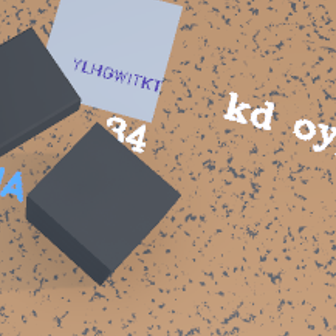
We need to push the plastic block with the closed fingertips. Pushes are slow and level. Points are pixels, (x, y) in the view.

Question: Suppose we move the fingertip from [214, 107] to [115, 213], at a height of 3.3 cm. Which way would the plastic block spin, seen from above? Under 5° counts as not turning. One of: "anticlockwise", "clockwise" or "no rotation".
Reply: clockwise
